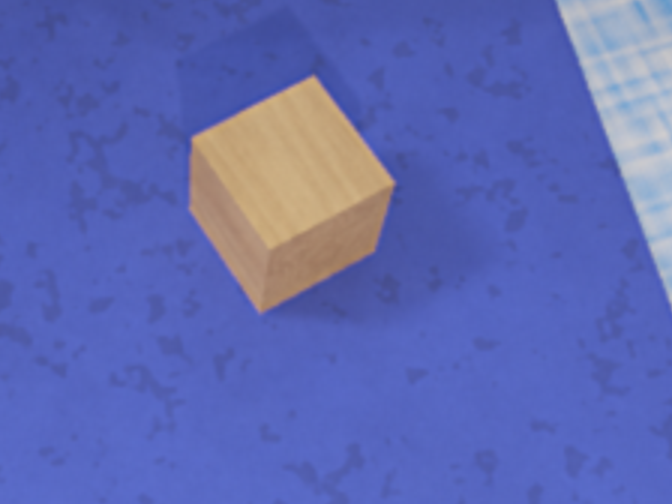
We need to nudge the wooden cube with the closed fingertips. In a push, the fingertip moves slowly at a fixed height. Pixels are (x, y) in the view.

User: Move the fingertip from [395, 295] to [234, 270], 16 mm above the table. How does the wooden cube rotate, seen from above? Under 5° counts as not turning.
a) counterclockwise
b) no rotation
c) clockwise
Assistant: c
